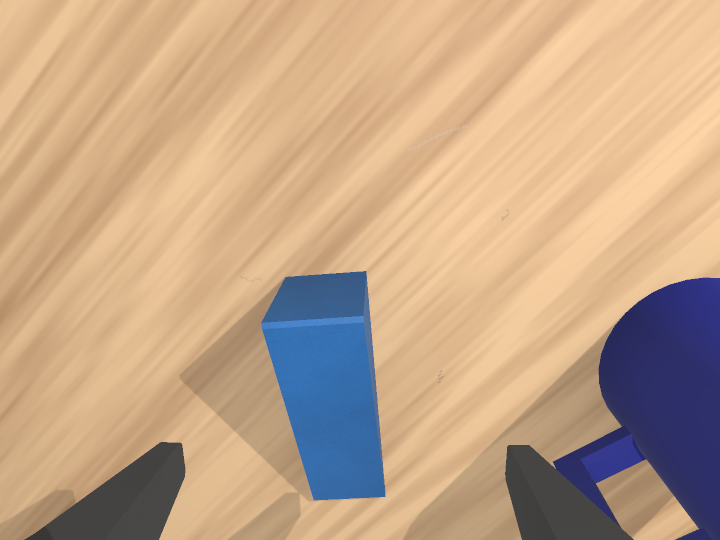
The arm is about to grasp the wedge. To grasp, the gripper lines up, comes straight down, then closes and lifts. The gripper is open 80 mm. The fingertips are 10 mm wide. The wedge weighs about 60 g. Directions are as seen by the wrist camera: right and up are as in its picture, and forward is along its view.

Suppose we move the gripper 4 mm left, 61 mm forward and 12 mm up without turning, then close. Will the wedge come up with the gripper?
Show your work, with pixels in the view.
Open fingertips: [227, 366] and [448, 366]
Their height above the table: 11 mm
Way in: clear.
The fingers overlap it by 21 mm from their tips.
Width at the pads: 30 mm
Once gripped, the pads press on it head-on.
Weight: about 60 g
Center of mass: [331, 377], 3 mm horizontally from the middle of where it's gripped
The pads can hold that.
Answer: Yes

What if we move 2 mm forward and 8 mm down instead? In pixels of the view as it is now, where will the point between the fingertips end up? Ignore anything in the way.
[343, 487]

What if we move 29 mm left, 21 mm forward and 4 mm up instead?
[244, 419]

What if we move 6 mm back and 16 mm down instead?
[342, 533]

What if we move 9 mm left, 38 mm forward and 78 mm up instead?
[319, 172]

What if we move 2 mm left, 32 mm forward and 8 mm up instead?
[340, 394]

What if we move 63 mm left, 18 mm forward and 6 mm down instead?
[121, 456]
